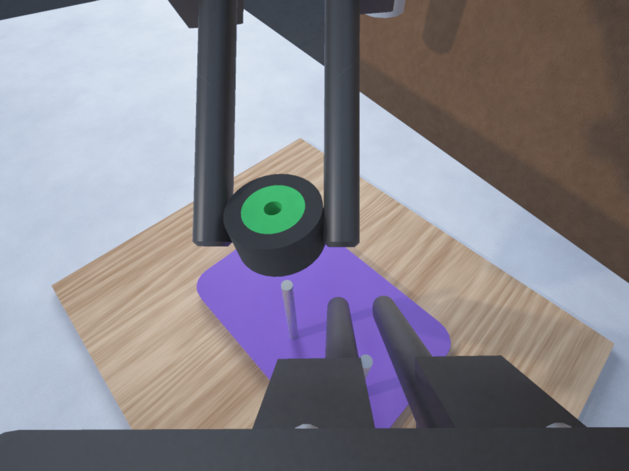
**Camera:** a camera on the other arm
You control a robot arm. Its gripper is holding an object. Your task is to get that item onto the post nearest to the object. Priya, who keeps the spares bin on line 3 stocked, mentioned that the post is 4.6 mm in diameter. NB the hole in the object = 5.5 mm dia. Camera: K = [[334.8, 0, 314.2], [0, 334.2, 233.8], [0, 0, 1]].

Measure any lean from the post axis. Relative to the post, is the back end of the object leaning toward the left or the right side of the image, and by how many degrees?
Toward the left side, 6 degrees

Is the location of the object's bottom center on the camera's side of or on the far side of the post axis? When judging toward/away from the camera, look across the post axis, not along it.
Far side

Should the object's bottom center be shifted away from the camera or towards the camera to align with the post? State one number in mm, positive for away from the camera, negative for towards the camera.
-1.5

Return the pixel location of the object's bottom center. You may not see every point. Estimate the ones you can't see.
(282, 239)

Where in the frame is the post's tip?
(286, 285)

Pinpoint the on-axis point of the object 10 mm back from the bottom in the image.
(276, 219)

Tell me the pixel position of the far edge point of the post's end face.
(286, 280)

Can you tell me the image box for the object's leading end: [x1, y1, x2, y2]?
[238, 205, 326, 278]

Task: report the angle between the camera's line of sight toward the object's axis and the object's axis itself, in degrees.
38

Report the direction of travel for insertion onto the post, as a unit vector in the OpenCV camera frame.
[0.00, 0.60, 0.80]

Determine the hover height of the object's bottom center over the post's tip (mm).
28.2

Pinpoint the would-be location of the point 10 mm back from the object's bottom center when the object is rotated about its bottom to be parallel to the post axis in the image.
(279, 219)

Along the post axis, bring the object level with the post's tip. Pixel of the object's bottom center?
(287, 281)

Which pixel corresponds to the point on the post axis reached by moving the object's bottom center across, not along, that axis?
(280, 243)

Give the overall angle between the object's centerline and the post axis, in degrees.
6
